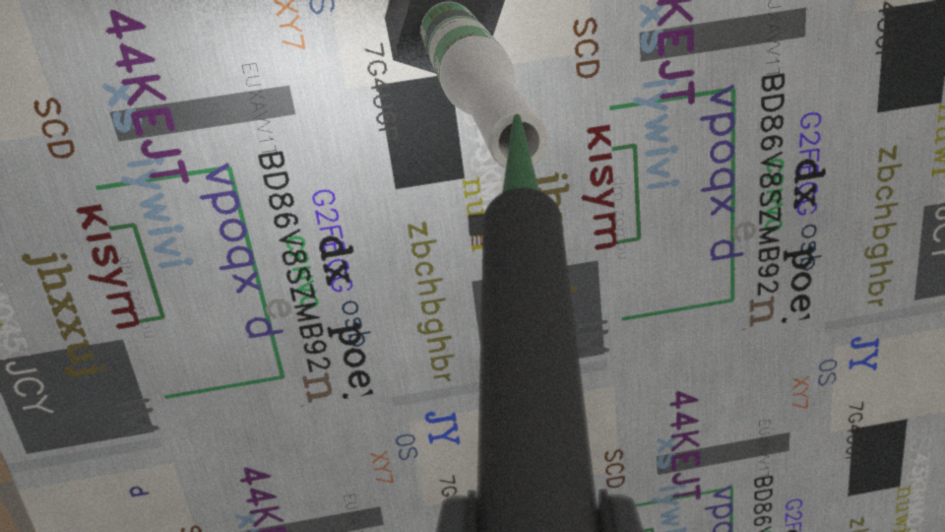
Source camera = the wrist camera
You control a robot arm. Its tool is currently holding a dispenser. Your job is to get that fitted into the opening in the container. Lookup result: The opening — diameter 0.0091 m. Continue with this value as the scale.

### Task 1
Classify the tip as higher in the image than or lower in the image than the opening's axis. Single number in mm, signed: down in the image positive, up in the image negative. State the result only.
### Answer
-5.9
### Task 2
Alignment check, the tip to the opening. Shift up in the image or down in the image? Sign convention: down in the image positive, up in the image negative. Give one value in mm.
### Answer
5.9
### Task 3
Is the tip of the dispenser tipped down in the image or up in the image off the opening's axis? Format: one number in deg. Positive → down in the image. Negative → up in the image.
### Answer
-11
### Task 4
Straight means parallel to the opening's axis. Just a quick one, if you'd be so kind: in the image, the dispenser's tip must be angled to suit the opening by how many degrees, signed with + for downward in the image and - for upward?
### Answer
+11°
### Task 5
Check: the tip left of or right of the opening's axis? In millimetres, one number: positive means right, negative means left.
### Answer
-0.9
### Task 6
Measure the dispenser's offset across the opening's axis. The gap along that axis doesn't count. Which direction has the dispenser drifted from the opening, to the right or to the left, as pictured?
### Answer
It has drifted to the left.
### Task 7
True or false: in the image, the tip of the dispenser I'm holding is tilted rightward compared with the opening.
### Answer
True
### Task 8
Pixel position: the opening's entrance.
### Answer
(519, 142)
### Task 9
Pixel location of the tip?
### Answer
(517, 117)
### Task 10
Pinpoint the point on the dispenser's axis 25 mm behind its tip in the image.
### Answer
(519, 173)
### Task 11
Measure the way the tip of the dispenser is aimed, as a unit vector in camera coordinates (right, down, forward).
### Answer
[0.02, -0.57, 0.82]
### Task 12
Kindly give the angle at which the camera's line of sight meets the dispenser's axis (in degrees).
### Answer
25
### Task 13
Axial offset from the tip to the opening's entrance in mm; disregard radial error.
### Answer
1.8 mm
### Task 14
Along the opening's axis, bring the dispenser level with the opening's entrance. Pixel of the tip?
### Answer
(515, 115)
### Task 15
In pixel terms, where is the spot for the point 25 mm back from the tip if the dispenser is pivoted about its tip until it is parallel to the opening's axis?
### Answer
(539, 150)
